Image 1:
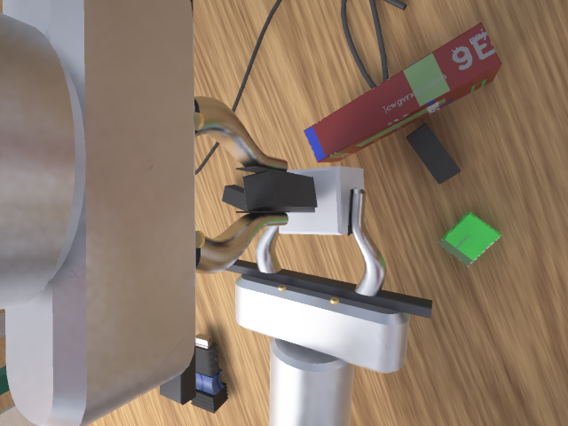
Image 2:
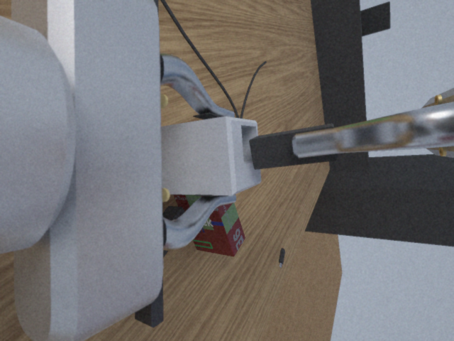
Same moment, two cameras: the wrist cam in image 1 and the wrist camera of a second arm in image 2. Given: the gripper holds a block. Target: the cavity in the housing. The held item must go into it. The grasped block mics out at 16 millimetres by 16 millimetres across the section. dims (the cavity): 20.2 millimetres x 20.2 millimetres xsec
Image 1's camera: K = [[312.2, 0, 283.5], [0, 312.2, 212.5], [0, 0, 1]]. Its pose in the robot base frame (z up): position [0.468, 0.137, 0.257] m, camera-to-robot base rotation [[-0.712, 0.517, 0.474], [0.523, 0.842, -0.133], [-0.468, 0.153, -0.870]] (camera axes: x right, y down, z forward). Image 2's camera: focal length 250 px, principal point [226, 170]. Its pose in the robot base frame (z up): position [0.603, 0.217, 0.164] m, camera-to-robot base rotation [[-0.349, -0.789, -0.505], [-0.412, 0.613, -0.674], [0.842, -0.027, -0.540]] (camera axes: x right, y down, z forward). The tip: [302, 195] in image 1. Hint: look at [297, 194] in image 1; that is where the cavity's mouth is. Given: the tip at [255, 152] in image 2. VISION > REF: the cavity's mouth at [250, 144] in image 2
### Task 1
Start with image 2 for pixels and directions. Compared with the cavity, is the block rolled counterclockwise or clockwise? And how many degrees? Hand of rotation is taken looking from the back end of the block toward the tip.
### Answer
counterclockwise, 8°
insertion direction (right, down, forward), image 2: [-0.87, 0.03, 0.49]
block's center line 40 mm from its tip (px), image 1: [259, 190]

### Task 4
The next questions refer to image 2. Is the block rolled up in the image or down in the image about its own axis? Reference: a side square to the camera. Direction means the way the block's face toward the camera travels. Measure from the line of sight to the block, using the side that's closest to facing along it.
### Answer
down

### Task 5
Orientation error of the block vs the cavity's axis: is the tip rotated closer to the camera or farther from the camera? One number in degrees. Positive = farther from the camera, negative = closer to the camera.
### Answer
-5

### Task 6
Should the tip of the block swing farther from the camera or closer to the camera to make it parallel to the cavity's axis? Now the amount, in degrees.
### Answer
farther, 5°
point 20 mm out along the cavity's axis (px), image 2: [286, 141]
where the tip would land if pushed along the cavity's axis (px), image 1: [304, 194]
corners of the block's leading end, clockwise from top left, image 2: [248, 141], [256, 137], [260, 162], [253, 168]

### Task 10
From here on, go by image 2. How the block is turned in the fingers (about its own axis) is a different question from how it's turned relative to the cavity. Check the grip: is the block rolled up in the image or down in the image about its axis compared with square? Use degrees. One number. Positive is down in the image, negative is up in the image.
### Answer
8
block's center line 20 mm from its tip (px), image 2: [292, 147]
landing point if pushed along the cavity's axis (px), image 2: [250, 152]
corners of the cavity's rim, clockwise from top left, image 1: [280, 177], [313, 175], [315, 212], [282, 212]

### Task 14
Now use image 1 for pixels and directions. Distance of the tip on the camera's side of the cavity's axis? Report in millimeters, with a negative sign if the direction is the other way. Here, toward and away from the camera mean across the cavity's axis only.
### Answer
4.6

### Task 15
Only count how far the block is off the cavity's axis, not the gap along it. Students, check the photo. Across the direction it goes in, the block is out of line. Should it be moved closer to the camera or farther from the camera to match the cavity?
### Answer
Farther
